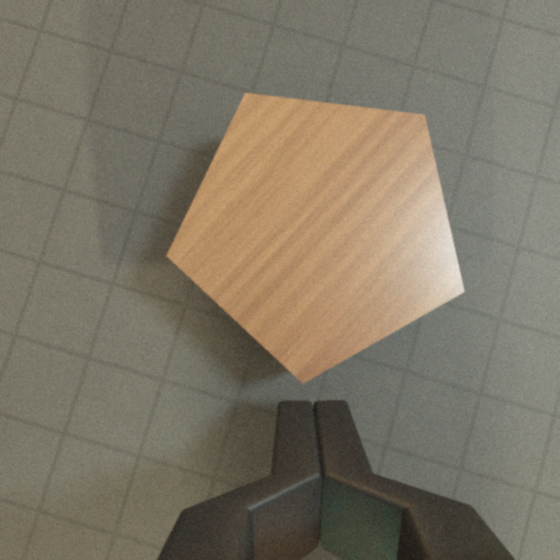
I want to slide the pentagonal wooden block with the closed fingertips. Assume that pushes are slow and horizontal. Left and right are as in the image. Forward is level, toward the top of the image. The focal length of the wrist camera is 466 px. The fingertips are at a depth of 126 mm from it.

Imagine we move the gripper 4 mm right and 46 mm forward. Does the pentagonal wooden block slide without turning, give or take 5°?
Yes.
